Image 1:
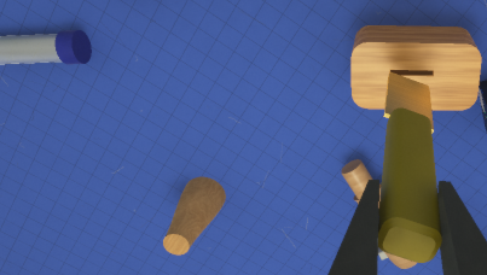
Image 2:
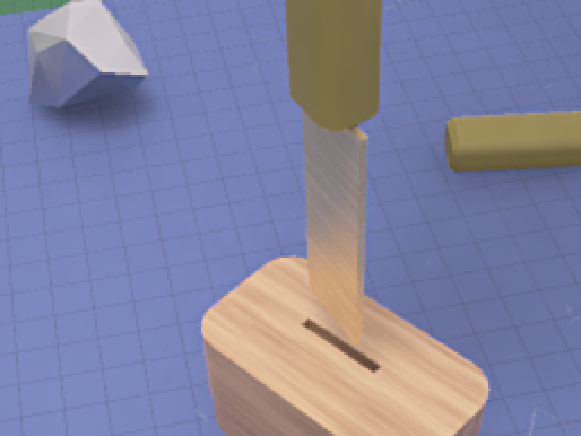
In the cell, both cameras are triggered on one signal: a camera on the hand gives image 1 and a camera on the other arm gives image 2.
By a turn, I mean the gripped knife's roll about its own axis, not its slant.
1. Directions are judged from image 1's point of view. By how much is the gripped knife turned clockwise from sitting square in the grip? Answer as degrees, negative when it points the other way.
+19
